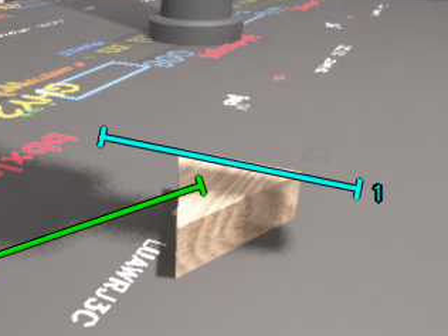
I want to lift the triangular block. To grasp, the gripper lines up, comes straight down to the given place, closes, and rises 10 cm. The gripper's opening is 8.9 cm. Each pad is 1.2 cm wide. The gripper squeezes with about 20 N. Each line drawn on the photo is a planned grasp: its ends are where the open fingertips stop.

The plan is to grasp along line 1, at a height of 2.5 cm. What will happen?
A finger catches its edge, and pushes it aside.
